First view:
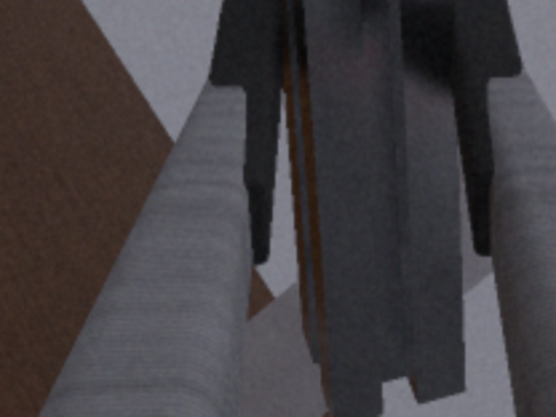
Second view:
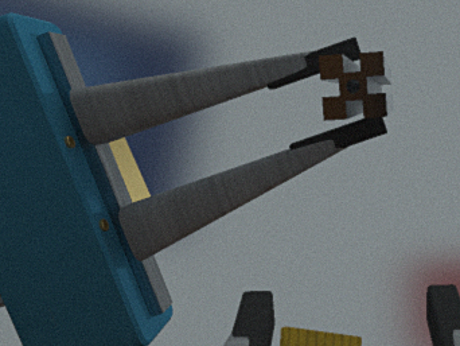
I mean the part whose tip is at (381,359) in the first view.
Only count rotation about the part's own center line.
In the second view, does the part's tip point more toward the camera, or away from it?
toward
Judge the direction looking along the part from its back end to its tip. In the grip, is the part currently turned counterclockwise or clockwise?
counterclockwise
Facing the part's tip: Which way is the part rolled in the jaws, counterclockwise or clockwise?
clockwise
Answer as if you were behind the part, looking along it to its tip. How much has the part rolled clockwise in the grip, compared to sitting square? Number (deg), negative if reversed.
-15
